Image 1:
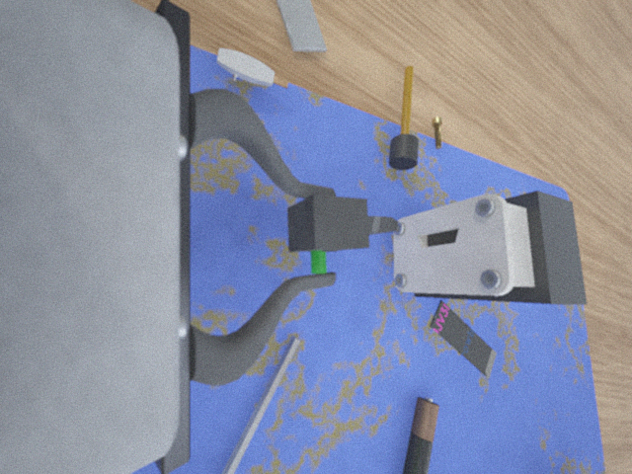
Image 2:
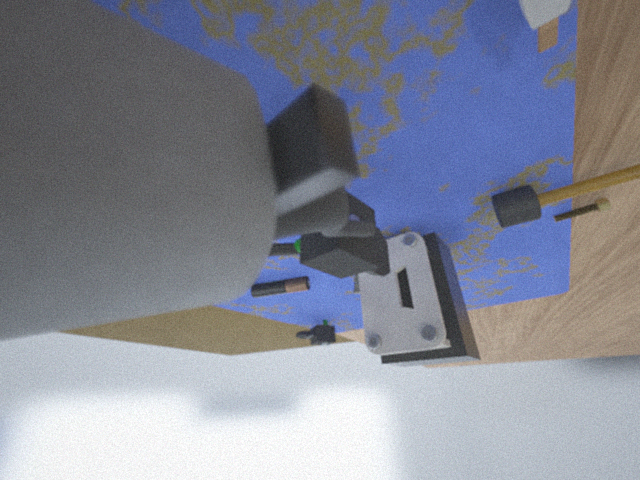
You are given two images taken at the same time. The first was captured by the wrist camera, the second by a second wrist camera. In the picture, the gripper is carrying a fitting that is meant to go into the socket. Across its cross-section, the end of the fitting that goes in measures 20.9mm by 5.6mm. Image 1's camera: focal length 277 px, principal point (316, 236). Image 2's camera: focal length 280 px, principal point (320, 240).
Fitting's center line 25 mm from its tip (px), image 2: (346, 238)

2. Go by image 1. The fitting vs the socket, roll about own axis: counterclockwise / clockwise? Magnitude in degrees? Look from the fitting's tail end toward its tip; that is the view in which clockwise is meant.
Clockwise, 3 deg
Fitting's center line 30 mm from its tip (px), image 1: (323, 226)
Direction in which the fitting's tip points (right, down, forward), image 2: [0.71, 0.33, 0.63]
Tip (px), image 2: (385, 258)

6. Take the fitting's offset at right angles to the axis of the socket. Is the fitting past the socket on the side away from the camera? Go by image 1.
Yes

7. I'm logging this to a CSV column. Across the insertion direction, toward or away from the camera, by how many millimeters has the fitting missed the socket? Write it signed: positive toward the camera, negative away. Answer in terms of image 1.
-6.6

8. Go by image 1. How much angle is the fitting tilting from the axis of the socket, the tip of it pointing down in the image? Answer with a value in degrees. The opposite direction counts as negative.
-6

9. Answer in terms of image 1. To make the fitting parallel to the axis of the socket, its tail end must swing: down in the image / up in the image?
Up

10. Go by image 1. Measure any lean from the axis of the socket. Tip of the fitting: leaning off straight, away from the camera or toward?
Away

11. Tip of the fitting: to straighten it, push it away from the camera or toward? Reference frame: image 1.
Toward
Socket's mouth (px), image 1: (436, 238)
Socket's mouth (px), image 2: (403, 287)

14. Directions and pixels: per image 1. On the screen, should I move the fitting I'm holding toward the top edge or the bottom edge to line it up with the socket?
bottom

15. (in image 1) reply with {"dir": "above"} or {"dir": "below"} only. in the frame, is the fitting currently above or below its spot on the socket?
{"dir": "above"}
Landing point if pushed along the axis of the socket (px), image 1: (425, 233)
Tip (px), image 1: (387, 227)
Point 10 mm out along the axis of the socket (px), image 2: (393, 281)
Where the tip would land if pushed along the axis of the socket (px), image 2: (406, 273)

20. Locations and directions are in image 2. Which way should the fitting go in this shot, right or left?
It should go left.

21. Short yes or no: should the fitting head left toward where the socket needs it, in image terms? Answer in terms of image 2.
Yes
